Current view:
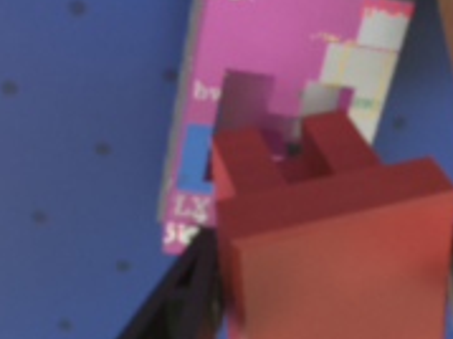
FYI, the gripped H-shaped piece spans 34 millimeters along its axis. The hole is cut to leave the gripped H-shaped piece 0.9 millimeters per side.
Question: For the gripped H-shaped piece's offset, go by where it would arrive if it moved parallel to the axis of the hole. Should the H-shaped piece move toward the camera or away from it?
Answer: away

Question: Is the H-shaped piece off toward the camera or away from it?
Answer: toward

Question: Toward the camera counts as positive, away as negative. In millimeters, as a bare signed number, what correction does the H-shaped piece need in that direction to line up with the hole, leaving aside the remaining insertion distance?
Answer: -3

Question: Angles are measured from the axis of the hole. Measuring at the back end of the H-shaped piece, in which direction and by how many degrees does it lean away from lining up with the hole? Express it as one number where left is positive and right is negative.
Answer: -10.9°

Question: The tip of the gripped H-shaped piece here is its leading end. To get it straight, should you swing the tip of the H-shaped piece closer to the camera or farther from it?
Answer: farther

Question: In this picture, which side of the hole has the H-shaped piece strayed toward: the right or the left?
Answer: It has strayed toward the left.

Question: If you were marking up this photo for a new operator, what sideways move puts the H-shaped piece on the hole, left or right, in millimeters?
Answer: Right, 1 mm

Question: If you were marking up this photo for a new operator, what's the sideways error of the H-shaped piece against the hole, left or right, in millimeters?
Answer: Left, 1 mm

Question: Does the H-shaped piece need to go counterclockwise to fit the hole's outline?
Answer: No

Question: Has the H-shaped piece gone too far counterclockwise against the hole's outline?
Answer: Yes

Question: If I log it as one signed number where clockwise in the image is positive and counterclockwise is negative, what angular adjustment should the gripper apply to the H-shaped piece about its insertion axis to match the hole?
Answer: 14.5°
